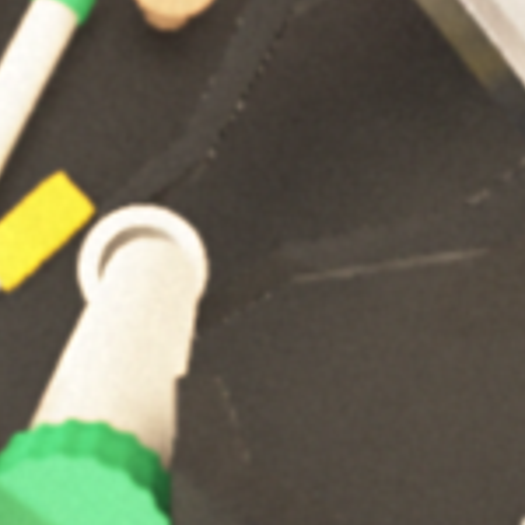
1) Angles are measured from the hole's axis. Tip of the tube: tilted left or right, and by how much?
Right by 5.5°
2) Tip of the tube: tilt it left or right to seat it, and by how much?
Left by 5.5°
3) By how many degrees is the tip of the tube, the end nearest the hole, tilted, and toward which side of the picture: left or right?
5.5° to the right
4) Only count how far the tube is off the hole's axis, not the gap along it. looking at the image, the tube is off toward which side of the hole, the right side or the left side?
the right side
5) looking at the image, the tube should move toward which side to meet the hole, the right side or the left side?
the left side
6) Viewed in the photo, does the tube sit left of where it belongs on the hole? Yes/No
No
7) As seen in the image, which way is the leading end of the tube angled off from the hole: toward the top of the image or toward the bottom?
top
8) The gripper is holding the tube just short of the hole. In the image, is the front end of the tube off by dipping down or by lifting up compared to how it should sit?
up
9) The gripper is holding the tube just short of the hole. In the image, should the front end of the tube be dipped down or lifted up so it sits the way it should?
down
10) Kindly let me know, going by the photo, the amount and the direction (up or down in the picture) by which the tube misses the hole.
Down, 3 mm
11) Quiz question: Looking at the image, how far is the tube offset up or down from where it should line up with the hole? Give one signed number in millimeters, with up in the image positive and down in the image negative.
-3 mm
